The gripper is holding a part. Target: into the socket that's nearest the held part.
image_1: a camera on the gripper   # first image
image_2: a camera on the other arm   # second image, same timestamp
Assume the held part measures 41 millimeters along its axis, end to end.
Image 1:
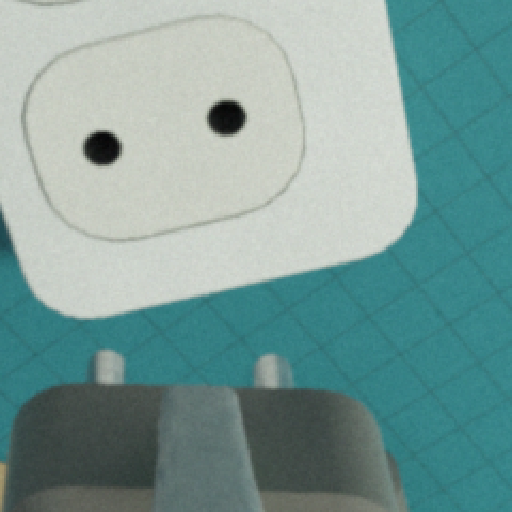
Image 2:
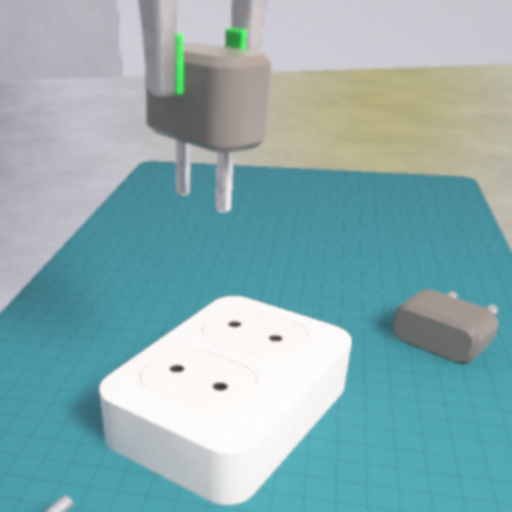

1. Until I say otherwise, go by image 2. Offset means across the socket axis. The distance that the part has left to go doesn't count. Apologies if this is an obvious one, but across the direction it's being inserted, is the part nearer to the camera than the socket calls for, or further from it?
nearer
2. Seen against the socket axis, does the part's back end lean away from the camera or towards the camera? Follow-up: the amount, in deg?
2° away
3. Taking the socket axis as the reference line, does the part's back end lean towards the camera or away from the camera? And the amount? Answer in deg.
2° away
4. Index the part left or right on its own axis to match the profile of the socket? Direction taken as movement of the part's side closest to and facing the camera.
Right
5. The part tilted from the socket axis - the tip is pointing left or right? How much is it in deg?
1° left
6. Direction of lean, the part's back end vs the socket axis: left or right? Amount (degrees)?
1° right
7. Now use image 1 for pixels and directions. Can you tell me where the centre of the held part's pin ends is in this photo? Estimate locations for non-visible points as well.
(188, 366)
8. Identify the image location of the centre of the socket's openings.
(164, 133)
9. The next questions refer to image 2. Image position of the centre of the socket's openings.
(198, 377)
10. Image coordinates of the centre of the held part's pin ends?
(202, 201)
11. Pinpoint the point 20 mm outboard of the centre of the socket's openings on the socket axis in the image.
(197, 329)
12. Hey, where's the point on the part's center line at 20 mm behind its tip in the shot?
(203, 131)
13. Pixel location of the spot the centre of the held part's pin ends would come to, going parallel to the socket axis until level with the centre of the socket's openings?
(201, 378)
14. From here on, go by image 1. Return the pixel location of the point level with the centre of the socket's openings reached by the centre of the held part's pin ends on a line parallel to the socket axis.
(174, 130)
